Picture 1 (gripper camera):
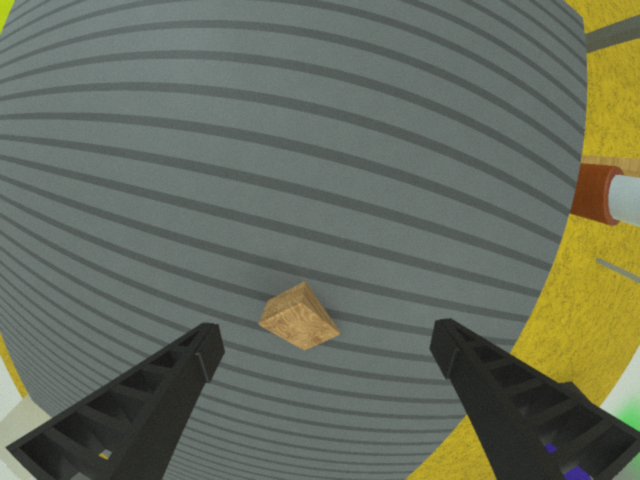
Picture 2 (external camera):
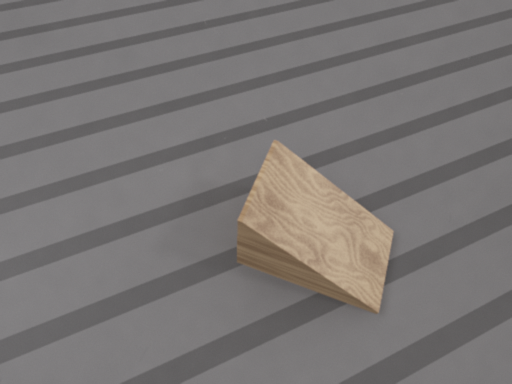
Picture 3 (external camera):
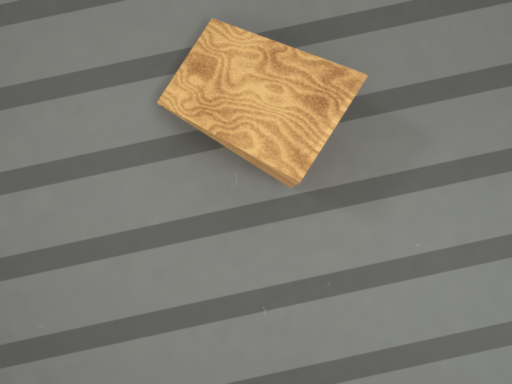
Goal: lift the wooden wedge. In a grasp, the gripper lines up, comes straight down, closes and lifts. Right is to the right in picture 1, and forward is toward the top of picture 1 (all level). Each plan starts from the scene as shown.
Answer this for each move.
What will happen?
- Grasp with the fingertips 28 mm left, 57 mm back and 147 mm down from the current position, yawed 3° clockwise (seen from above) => It slips out as the fingers close.
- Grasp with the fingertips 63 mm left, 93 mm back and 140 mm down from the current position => A finger hits the wooden wedge on the way in.
